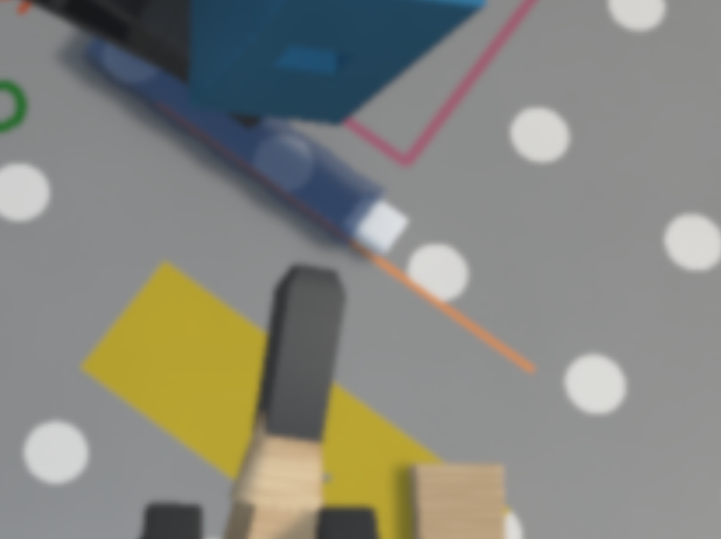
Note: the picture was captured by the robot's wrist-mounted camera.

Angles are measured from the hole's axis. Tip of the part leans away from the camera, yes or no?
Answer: No
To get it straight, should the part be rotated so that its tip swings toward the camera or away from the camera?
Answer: Away from the camera
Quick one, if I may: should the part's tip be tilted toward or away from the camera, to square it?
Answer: Away
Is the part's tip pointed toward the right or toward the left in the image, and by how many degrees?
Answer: Toward the right, 8°
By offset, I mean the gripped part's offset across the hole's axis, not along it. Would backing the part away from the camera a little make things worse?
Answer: Yes
